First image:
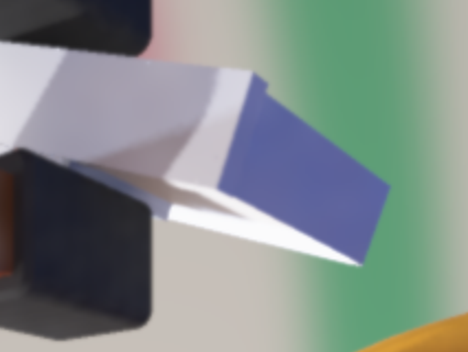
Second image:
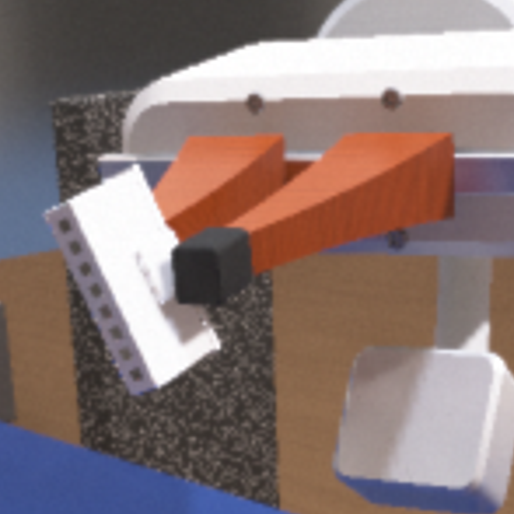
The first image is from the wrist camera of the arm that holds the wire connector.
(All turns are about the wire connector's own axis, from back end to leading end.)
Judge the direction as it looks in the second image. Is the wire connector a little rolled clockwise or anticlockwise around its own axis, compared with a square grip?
Anticlockwise
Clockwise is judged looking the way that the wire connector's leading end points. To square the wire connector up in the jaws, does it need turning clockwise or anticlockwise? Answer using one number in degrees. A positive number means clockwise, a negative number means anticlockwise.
-22
